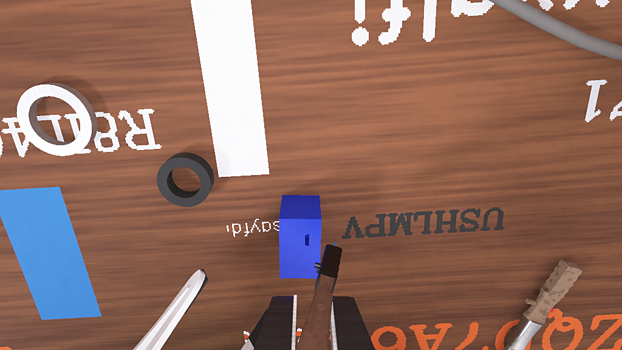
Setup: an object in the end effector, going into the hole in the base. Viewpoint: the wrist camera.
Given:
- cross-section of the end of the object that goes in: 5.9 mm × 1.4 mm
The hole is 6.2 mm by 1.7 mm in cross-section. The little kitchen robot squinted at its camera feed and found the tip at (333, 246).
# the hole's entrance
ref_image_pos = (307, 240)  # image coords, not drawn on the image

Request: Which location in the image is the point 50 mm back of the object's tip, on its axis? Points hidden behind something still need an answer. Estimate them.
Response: (315, 327)
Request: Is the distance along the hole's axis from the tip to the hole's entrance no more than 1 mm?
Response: No
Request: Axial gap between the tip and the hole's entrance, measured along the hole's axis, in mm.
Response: 6 mm
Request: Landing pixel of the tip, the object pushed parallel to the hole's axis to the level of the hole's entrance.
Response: (332, 239)
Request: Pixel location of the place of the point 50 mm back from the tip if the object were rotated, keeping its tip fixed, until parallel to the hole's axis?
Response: (344, 333)
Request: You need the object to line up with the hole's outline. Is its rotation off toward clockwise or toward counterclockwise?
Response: It's off toward clockwise.
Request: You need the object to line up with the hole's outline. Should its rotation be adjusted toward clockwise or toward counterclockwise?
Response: It should be adjusted toward counterclockwise.
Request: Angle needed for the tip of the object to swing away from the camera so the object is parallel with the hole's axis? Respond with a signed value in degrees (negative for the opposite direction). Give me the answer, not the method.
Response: -2
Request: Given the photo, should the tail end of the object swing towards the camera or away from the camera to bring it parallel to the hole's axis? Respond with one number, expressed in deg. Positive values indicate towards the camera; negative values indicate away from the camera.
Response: -2
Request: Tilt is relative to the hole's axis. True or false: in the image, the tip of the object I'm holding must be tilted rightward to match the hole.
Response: False
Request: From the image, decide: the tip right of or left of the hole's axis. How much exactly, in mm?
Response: Right, 12 mm
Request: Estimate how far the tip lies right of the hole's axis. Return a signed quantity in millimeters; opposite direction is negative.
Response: 12
